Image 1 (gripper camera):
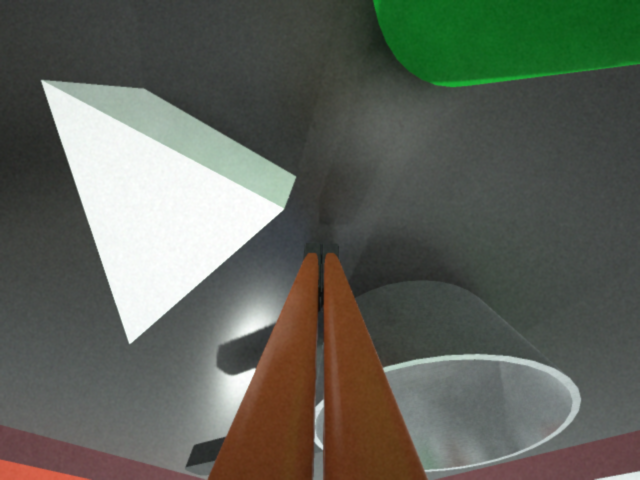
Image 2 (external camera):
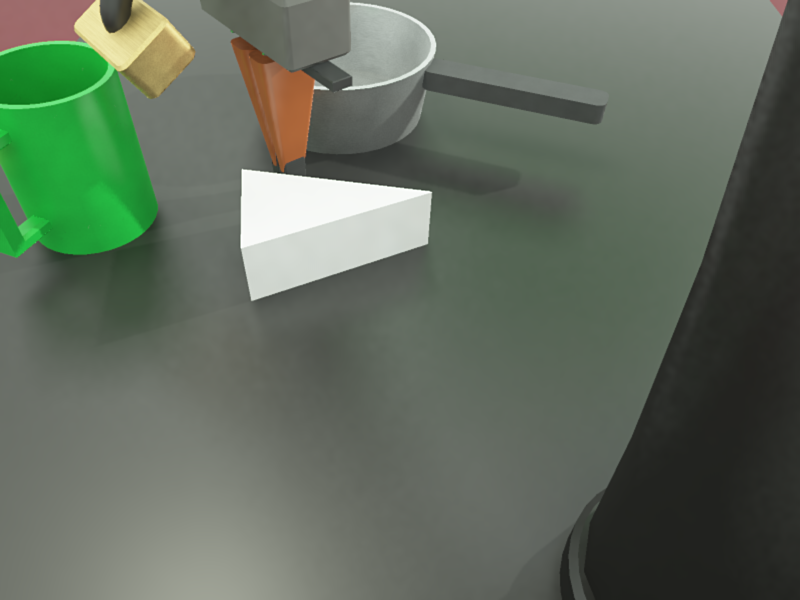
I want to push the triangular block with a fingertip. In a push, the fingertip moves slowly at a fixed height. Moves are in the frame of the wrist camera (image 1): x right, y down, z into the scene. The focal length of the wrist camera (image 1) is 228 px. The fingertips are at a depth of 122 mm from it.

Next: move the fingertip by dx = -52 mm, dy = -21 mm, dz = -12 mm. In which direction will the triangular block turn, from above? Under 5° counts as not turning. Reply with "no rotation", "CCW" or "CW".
CCW
